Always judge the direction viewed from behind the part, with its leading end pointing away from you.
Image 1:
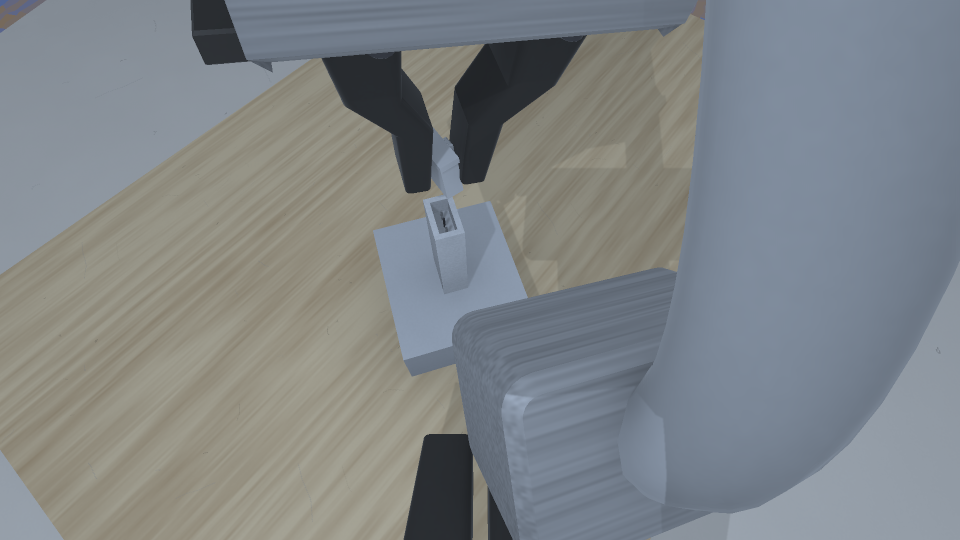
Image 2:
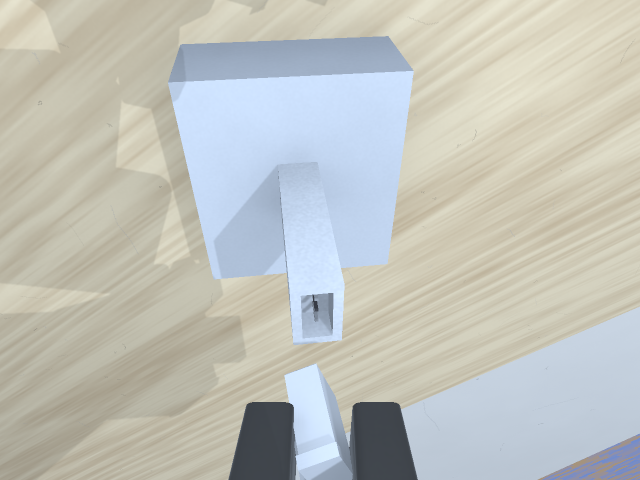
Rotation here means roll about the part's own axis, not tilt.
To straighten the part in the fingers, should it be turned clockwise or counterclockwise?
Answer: clockwise
